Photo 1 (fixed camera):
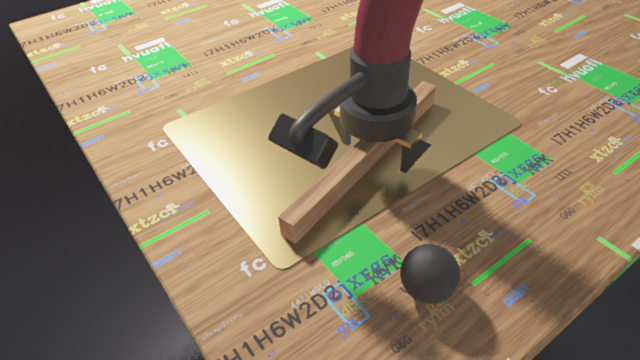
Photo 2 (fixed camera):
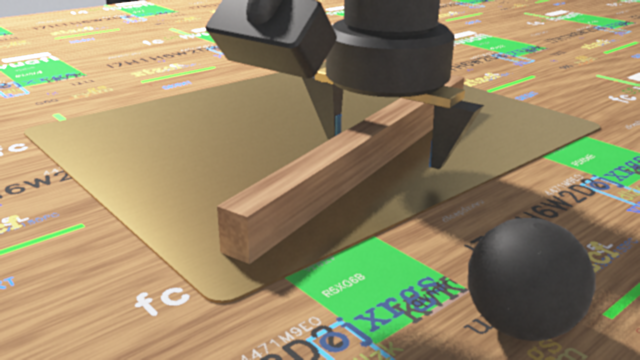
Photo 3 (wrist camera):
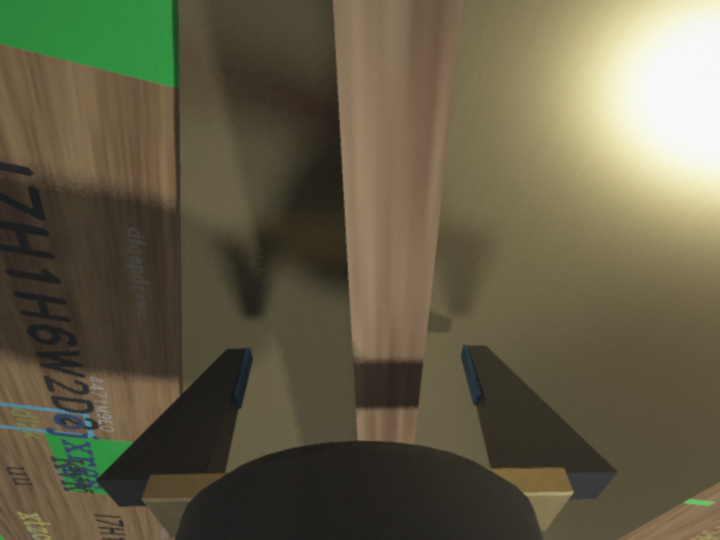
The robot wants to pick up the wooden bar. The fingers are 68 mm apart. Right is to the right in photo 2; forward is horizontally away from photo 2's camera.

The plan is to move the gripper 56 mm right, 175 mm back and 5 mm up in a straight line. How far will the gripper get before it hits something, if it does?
About 21 mm
